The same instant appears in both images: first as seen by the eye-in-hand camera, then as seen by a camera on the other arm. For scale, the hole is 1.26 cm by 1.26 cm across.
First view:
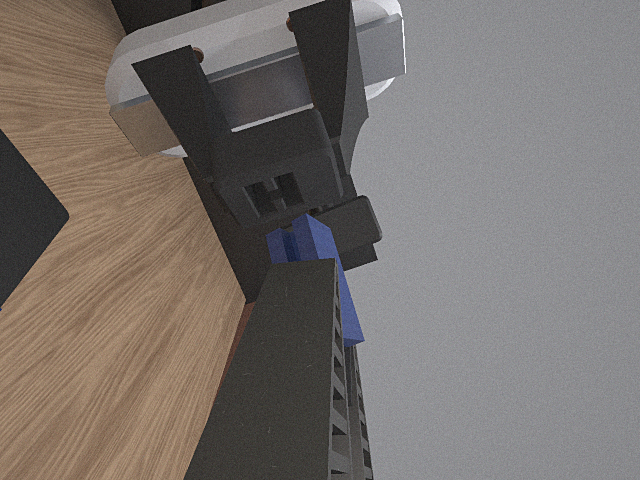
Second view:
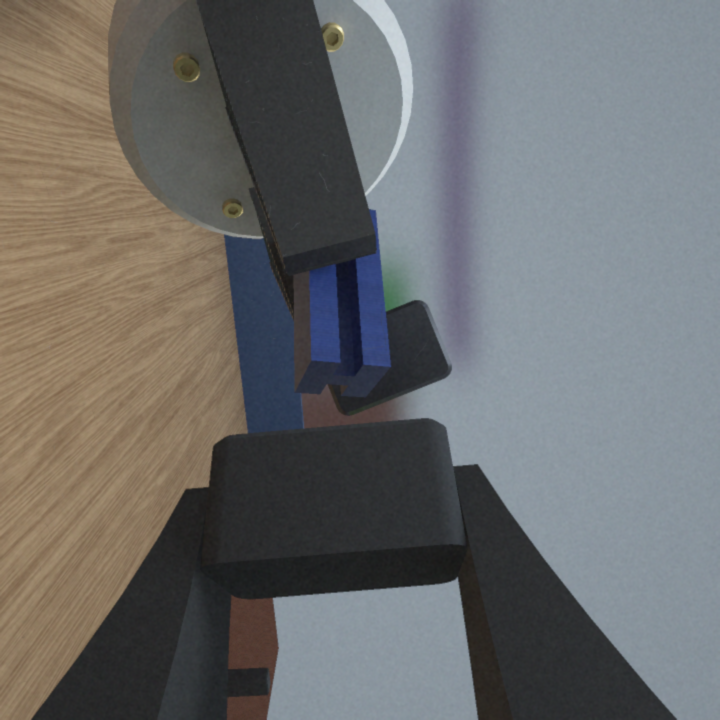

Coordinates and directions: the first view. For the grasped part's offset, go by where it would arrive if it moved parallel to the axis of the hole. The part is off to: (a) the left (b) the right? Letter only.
b

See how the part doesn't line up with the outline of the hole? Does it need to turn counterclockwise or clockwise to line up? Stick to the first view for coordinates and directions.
clockwise

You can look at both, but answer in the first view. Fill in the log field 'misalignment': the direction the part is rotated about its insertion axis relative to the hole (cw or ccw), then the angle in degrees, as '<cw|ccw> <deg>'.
ccw 20.7

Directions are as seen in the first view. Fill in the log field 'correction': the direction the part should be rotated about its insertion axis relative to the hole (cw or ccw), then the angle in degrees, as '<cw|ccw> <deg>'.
cw 20.7

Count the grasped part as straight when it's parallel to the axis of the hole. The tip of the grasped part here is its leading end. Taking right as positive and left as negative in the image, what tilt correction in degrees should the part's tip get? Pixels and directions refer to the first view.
1.9°

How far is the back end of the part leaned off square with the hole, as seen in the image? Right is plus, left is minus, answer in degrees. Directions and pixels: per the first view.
1.9°

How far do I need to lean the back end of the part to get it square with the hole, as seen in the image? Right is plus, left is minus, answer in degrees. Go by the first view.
-1.9°

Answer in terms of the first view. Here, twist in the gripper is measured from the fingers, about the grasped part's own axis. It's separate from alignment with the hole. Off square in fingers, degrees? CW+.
-20.8°

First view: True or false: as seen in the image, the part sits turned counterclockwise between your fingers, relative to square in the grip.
True

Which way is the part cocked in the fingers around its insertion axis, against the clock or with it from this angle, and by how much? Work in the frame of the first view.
Against the clock, 20.8°

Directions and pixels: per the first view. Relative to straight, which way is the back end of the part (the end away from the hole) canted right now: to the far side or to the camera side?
Far side

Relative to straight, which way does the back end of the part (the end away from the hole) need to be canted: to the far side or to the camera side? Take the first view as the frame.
Camera side

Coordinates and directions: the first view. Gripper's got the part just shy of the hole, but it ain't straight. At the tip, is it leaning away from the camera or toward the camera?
Toward

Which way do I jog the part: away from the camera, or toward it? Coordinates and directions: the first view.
toward
